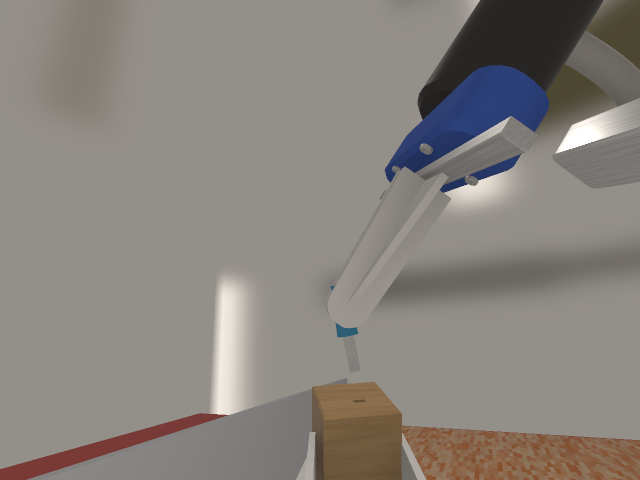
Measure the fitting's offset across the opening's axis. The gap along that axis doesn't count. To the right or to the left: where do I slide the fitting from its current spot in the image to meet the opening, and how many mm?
To the right, 1.5 mm

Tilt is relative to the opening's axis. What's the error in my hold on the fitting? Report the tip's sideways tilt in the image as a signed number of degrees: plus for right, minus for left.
11°

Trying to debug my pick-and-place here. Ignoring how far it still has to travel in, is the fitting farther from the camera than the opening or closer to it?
Farther

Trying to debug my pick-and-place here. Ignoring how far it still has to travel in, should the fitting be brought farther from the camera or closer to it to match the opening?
Closer

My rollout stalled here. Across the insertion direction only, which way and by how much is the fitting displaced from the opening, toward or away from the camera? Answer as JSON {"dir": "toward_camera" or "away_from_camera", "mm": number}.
{"dir": "away_from_camera", "mm": 5.7}
